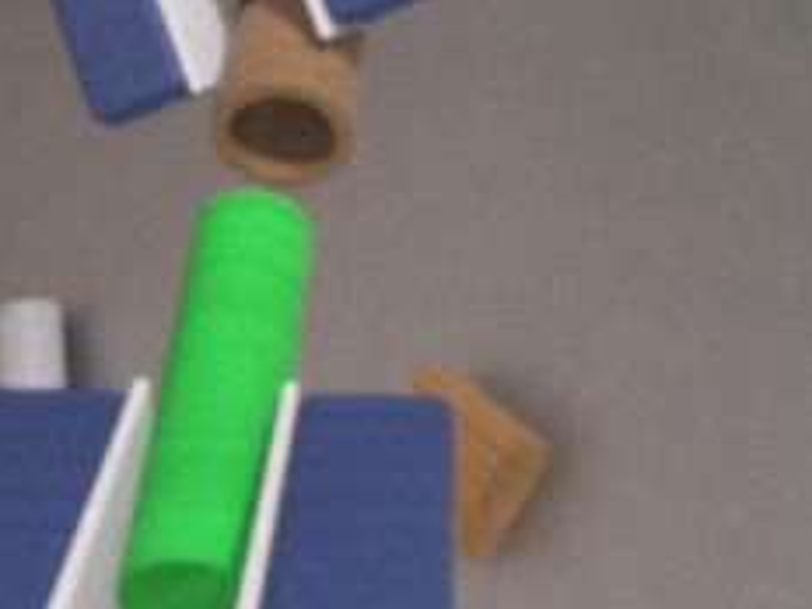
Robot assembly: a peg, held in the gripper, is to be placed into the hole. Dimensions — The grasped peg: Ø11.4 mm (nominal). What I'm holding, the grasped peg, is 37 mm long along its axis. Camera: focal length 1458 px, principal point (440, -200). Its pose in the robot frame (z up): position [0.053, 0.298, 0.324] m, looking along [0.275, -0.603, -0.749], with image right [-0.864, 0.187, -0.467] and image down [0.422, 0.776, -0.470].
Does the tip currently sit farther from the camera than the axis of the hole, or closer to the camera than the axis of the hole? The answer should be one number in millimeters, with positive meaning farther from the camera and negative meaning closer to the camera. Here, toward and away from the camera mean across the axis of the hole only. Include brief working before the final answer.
Tip at (254, 232), hole at (281, 137)
Gap along the axis ≈ 15.9 mm
Pushed straight in, it lands at (273, 118)
Its miss has a component of 17.8 px closer to the camera
Scale that way ≈ 6.84 px/mm
Offset = 17.8 / 6.84 = 2.6 mm
Final answer: -2.6
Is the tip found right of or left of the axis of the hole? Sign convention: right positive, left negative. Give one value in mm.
-1.3
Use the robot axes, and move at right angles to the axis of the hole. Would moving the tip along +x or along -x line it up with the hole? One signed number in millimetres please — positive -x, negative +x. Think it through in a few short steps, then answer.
Move right ≈ 1.3 mm, along [-0.76, 0.26, -0.59]
Move farther from the camera ≈ 2.6 mm, along [0.65, 0.31, -0.70]
x: 1.3 × -0.76 + 2.6 × 0.65 = 0.7 mm
Final answer: -0.7
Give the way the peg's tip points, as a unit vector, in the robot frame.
[0.00, -0.91, -0.41]
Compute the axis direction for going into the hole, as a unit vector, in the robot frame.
[0.00, -0.91, -0.41]
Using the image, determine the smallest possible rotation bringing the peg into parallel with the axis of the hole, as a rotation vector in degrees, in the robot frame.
[0, 0, 0]
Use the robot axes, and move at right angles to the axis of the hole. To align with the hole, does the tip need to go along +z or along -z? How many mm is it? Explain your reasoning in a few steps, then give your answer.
Move right ≈ 1.3 mm, along [-0.76, 0.26, -0.59]
Move farther from the camera ≈ 2.6 mm, along [0.65, 0.31, -0.70]
z: 1.3 × -0.59 + 2.6 × -0.7 = -2.6 mm
Final answer: 2.6 mm -z
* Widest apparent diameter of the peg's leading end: 117 px
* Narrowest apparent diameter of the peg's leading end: 80 px
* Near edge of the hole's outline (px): (288, 96)
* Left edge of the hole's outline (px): (227, 129)
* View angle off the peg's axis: 48°
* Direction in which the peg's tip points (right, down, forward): [0.02, -0.52, 0.85]
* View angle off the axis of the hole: 45°
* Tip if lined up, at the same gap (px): (263, 252)
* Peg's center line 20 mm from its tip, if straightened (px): (224, 412)
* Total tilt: 0°
